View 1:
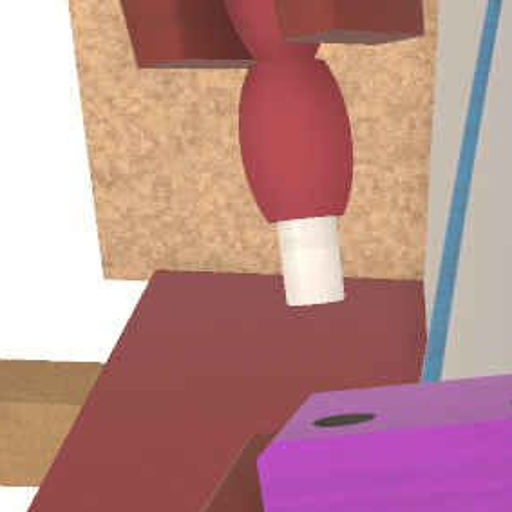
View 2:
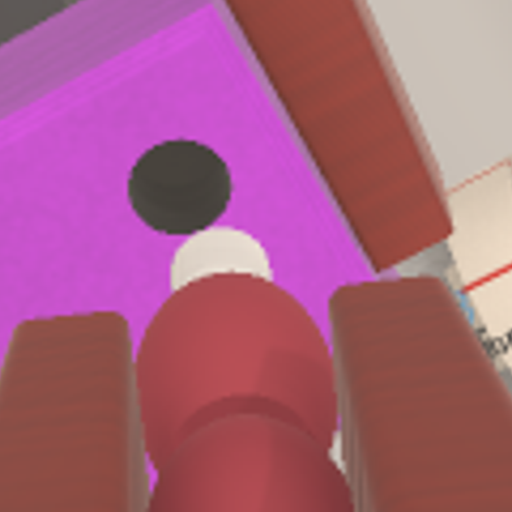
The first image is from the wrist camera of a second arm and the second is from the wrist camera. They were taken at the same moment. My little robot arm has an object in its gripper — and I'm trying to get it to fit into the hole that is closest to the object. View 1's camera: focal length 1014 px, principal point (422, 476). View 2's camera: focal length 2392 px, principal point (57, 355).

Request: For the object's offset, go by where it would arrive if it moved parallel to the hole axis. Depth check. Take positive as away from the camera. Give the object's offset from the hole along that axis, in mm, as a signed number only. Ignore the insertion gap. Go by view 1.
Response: +1.4

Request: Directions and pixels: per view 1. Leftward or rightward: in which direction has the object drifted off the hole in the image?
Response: Leftward

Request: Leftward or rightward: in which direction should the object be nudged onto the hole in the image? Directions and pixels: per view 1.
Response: Rightward

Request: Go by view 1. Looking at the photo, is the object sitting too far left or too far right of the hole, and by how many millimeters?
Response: Too far left, 1.3 mm
